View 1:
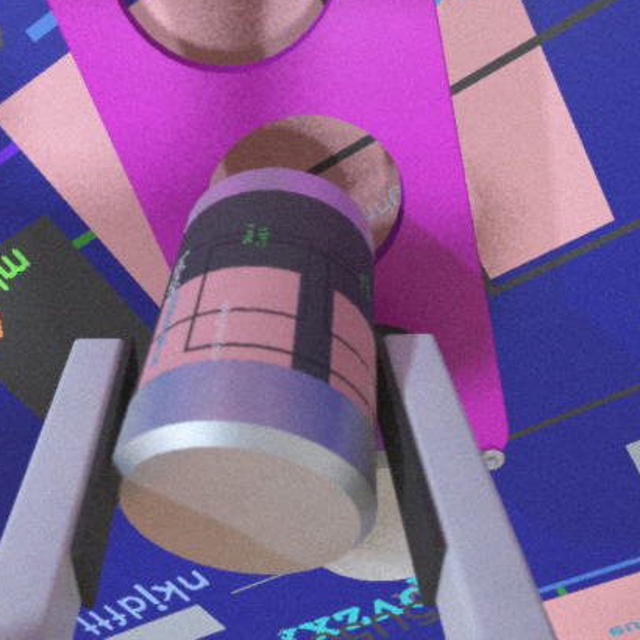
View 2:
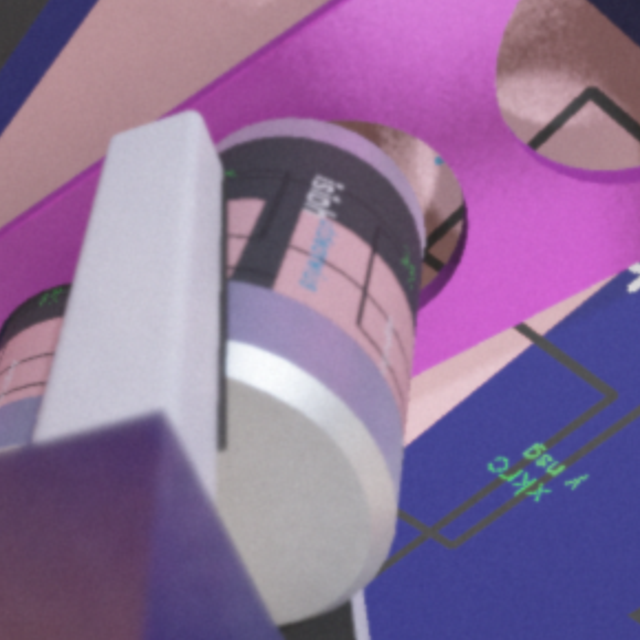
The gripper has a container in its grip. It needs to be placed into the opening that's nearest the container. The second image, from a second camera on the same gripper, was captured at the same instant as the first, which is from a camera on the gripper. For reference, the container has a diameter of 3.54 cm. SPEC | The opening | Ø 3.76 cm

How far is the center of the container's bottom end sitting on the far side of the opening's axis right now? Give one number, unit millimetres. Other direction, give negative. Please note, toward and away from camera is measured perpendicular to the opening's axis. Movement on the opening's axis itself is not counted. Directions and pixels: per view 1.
+4
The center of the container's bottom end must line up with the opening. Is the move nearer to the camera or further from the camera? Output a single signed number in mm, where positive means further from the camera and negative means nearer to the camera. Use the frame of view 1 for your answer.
-4
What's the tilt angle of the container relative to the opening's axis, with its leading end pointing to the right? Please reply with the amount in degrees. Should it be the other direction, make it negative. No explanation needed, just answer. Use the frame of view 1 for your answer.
+7.1
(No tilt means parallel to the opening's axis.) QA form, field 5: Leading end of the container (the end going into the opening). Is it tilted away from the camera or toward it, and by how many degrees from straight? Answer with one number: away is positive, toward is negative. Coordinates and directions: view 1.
-8.9°
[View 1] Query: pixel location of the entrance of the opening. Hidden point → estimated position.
(304, 211)
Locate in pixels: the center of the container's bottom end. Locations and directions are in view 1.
(279, 241)
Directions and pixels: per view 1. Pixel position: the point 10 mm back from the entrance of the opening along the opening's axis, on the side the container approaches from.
(307, 236)
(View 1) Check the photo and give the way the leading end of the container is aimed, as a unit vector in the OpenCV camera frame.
[0.14, -0.67, 0.73]
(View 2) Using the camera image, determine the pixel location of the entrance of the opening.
(341, 234)
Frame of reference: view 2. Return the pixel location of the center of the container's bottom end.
(301, 227)
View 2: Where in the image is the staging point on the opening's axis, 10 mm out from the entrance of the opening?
(345, 271)
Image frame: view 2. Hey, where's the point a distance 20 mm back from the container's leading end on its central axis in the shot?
(276, 298)
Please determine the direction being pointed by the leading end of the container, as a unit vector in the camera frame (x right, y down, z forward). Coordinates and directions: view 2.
[0.24, -0.45, 0.86]
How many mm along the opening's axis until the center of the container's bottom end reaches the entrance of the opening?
3 mm
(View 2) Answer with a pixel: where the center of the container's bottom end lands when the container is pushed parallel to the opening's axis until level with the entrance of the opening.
(301, 216)
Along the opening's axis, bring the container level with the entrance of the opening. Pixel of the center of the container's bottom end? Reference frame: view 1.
(278, 233)
